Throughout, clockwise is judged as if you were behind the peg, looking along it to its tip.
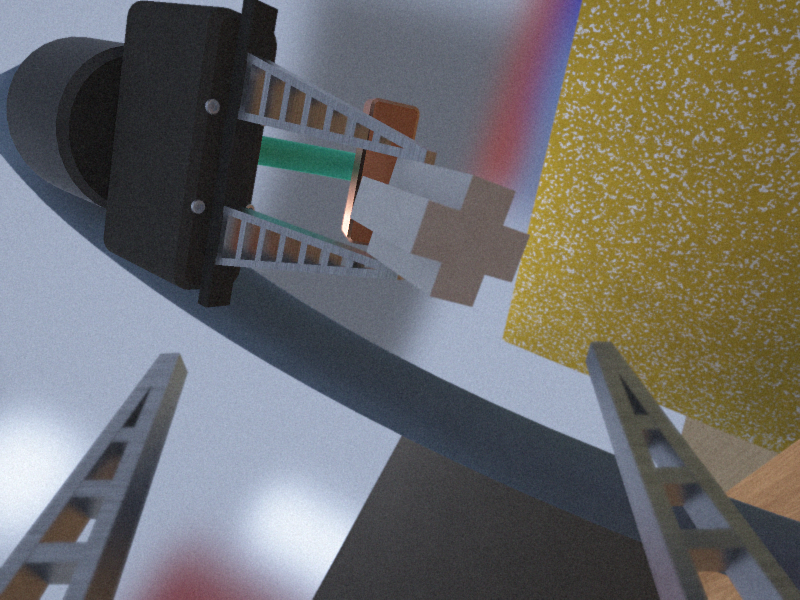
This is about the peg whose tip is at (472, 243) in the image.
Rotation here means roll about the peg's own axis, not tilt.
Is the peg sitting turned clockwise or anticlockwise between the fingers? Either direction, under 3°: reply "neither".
anticlockwise
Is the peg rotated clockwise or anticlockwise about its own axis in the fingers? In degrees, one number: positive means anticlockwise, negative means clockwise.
6.4
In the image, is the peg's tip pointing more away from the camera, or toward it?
toward
